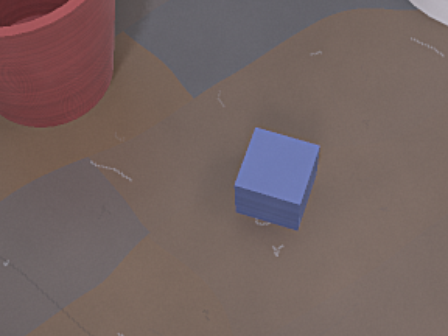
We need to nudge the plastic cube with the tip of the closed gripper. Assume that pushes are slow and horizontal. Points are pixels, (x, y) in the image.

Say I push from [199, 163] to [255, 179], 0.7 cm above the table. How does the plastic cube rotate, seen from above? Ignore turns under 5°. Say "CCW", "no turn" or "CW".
no turn

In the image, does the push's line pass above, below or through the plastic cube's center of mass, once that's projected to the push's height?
Through it

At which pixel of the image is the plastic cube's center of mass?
[276, 179]

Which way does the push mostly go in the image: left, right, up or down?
right
